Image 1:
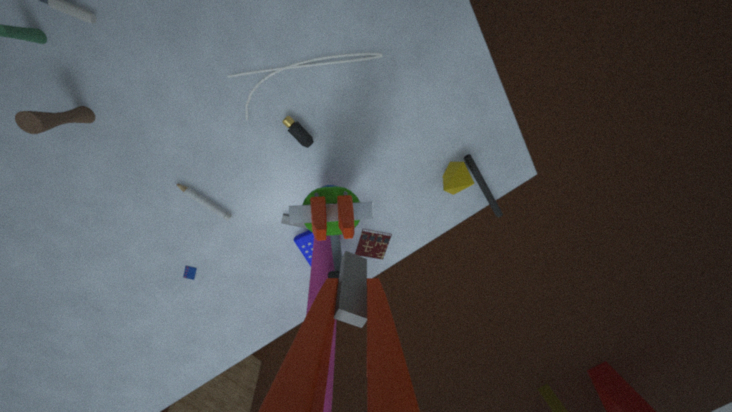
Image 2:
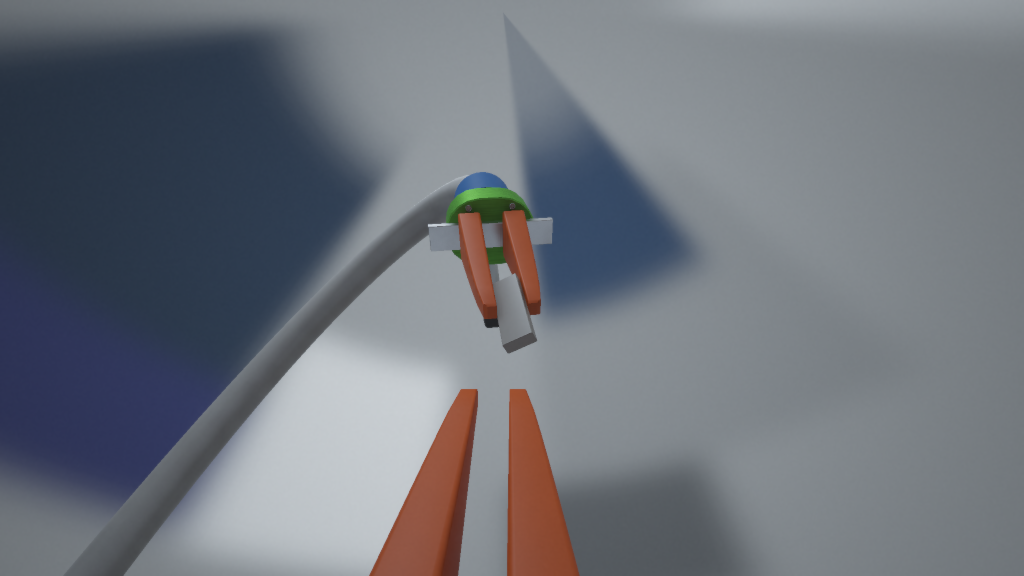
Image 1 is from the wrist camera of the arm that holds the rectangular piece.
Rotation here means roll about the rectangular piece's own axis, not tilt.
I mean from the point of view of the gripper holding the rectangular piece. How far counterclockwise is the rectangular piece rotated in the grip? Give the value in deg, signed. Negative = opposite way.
-25
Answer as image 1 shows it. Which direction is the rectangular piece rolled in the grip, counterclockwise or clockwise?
Clockwise
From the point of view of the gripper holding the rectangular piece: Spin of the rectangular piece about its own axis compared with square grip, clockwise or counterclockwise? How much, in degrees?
Clockwise, 25°
